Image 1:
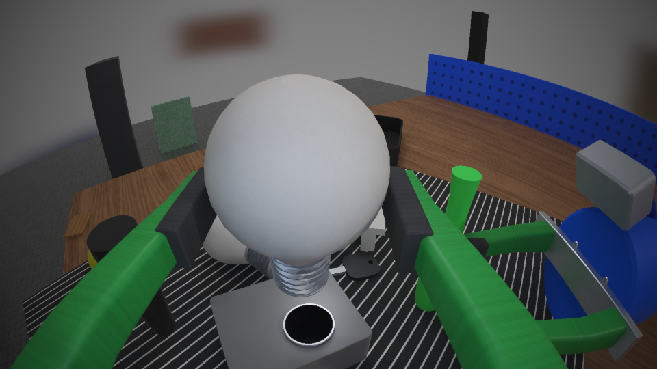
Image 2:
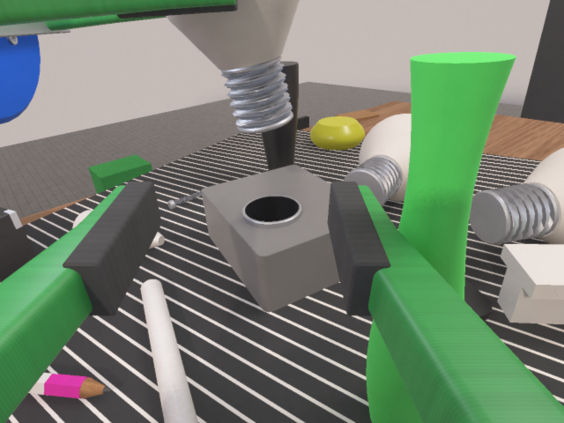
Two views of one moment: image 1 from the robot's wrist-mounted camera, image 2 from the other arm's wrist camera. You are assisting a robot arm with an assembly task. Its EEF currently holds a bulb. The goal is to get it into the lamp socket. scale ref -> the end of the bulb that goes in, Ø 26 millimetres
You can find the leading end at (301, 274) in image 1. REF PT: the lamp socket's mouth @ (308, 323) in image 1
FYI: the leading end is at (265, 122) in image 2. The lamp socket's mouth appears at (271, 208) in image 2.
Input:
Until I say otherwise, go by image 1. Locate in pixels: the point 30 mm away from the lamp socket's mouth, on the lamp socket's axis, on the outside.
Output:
(305, 290)
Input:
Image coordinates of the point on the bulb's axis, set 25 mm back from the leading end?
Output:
(299, 239)
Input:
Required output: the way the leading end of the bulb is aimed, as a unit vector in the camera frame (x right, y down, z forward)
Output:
[-0.04, 0.77, 0.64]
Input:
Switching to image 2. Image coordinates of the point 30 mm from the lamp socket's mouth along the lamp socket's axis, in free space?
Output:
(267, 149)
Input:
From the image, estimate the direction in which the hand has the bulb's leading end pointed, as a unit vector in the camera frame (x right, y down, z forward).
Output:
[0.21, 0.84, 0.50]
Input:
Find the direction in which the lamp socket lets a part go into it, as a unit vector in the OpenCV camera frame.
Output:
[0.06, 0.88, 0.46]
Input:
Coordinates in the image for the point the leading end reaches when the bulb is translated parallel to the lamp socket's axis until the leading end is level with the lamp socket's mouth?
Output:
(272, 206)
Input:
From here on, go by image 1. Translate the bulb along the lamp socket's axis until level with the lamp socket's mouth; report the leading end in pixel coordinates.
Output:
(305, 323)
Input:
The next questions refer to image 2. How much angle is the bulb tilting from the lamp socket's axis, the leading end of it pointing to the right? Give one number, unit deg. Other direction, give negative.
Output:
9
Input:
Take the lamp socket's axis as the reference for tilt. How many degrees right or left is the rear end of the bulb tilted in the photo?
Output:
9° left.
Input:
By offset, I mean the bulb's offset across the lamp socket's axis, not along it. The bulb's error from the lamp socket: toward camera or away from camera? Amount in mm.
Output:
Away from camera, 2 mm.
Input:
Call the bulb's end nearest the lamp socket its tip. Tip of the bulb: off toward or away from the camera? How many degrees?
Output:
Away, 2°
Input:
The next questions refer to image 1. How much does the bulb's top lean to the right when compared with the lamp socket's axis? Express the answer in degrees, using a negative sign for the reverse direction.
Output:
1
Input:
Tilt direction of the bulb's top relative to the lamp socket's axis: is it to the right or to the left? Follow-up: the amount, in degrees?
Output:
right, 1°
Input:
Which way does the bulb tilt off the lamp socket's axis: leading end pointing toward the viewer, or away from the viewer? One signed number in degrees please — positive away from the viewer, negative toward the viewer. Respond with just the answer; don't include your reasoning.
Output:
9
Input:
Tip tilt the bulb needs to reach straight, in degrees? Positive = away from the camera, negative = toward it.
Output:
-9°
